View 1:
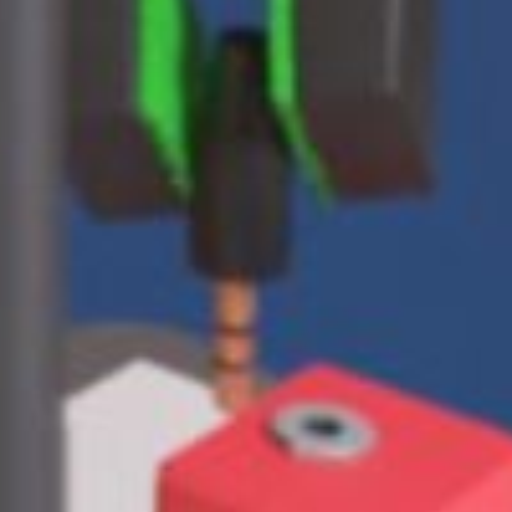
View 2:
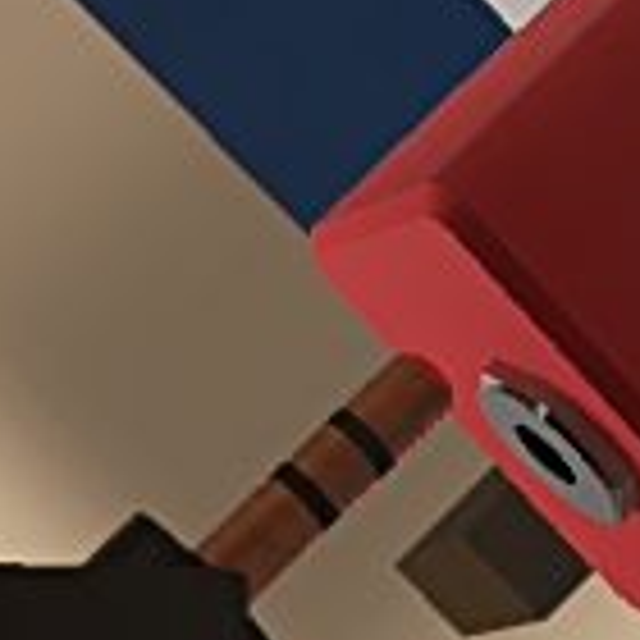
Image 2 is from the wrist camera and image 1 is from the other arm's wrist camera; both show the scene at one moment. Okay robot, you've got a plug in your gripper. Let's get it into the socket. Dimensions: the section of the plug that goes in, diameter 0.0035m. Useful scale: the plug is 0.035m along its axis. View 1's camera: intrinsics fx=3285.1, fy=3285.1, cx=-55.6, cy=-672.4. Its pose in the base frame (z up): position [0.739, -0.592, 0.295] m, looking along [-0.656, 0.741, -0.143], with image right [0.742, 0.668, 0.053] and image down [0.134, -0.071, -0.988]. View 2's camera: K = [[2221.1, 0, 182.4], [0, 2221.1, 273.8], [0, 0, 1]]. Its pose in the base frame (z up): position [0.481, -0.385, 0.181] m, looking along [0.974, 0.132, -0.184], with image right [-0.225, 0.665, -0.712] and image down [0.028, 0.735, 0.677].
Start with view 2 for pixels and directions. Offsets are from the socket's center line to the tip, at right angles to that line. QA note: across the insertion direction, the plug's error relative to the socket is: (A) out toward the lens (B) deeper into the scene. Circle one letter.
A
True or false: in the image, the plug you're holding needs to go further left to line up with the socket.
False
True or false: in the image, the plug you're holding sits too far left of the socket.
True
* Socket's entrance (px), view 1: (322, 427)
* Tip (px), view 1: (230, 408)
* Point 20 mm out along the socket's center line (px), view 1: (337, 219)
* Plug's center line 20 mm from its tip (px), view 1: (240, 198)
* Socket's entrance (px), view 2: (546, 453)
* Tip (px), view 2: (432, 373)
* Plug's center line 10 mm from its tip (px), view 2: (274, 525)
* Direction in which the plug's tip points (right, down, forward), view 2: [0.72, -0.66, 0.20]
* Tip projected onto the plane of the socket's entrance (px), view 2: (473, 332)
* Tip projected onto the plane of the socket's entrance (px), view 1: (228, 436)
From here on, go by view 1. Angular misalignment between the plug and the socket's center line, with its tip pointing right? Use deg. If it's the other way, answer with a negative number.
+1.2
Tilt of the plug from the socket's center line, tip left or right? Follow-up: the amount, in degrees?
1.2 degrees right
